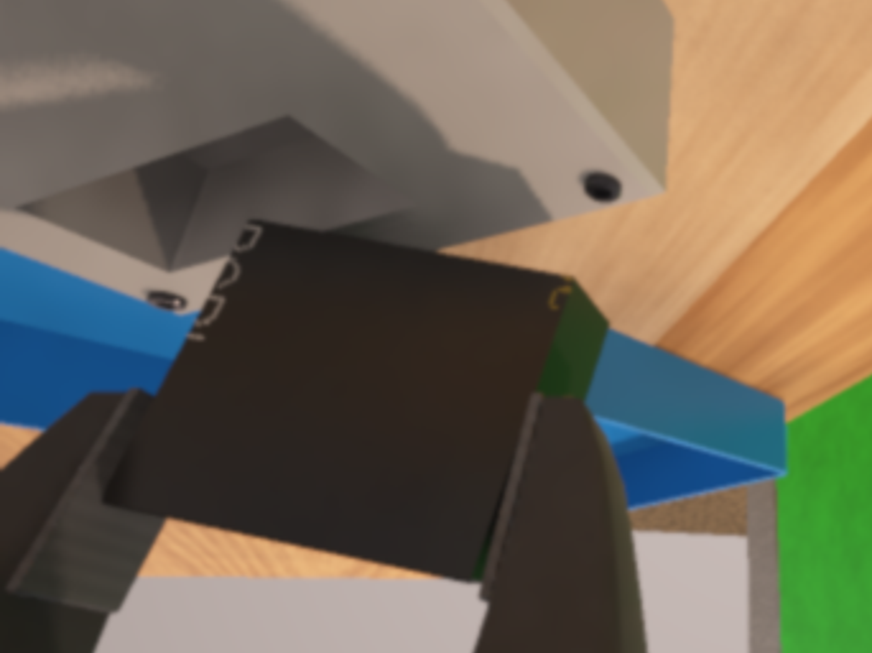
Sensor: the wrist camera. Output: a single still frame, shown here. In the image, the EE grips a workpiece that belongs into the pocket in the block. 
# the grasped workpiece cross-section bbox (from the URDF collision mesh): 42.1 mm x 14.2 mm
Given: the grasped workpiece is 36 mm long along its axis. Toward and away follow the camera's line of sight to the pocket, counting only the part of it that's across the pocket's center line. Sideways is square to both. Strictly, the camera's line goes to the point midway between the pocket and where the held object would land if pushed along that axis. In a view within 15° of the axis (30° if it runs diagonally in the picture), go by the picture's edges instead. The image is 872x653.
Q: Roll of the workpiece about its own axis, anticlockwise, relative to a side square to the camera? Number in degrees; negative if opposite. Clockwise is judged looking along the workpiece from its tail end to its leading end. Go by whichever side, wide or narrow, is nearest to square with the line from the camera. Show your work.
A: Across its leading end, its midline runs from [293, 244] to [594, 299]
Square to the camera, that would run from [245, 198] to [596, 329]
So it's rolled about 36° anticlockwise
So: +36
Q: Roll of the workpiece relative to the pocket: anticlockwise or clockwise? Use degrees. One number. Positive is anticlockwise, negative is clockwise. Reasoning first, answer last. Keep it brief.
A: Across its leading end, its midline runs from [293, 244] to [594, 299]
Matched to the pocket, that would run from [332, 267] to [570, 277]
So it's rolled about 17° clockwise
So: -17
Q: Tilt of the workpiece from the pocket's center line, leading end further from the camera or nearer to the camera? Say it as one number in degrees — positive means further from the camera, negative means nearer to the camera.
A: -12
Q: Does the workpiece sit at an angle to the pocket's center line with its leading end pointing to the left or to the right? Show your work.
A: Leading end at [441, 271]
30 mm back along its center line: [347, 498]
If it were straight, that would be at [395, 499]
The difference has a component of 41.4 px to the left
At about 10.17 px/mm, that's 41.4 / 10.17 = 4.1 mm
Its tail end leans asin(4.1 / 30) = 8° that way, so its leading end points to the right
So: Right
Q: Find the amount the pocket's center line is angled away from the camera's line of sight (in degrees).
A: 61
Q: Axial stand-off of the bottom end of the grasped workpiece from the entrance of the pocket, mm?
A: 5.7 mm
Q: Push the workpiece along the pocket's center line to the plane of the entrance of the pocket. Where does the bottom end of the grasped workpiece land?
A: [448, 235]
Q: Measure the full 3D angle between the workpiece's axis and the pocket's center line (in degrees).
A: 15
